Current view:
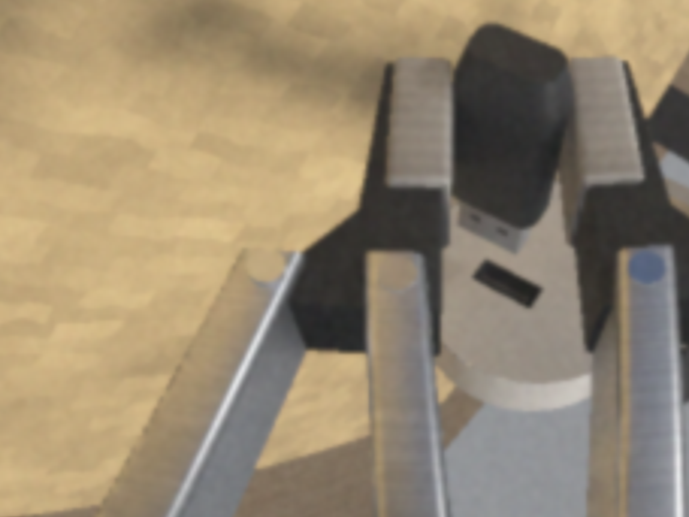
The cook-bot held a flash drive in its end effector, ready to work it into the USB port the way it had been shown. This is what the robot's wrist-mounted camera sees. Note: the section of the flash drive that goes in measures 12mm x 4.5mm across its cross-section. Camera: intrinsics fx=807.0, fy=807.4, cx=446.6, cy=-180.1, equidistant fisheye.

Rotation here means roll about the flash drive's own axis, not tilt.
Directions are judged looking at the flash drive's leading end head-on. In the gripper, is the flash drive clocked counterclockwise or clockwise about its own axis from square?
counterclockwise
